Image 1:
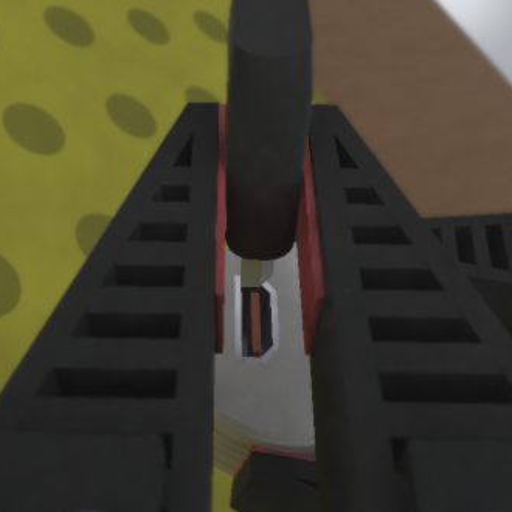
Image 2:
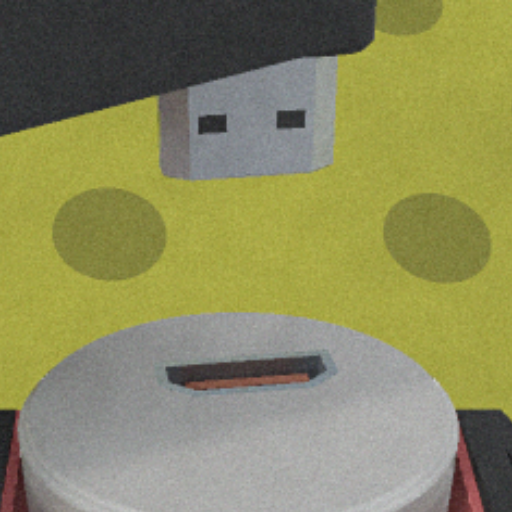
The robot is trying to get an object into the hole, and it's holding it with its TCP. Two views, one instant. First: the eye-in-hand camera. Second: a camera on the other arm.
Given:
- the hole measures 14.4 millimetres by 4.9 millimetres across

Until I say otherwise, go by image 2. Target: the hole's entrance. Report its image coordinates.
(247, 373)
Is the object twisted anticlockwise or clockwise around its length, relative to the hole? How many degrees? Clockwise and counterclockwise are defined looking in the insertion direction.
0°
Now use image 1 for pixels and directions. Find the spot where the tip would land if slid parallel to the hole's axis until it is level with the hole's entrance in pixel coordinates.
(244, 317)
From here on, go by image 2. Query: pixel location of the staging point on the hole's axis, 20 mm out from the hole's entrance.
(251, 149)
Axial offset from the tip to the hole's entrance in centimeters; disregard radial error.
1.78 cm
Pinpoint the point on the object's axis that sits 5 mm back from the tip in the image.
(247, 106)
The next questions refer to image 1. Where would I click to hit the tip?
(255, 248)
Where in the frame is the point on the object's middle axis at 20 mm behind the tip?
(262, 147)
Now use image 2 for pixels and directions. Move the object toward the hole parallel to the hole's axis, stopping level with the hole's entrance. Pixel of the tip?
(244, 364)
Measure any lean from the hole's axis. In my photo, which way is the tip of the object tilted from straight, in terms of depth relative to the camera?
Toward the camera
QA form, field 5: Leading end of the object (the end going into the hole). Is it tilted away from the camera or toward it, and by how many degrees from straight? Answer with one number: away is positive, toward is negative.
-3°
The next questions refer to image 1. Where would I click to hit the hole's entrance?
(256, 317)
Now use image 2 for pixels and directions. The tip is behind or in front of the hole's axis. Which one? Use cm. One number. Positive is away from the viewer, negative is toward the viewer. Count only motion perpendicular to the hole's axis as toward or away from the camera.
0.18
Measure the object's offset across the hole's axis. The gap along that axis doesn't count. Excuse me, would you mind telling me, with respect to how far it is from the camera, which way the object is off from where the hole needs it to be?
Too far from the camera
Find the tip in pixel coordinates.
(247, 170)
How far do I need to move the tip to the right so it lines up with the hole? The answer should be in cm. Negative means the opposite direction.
0.03
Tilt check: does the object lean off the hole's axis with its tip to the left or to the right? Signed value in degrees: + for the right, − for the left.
1
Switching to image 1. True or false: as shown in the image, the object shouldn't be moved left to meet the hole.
True
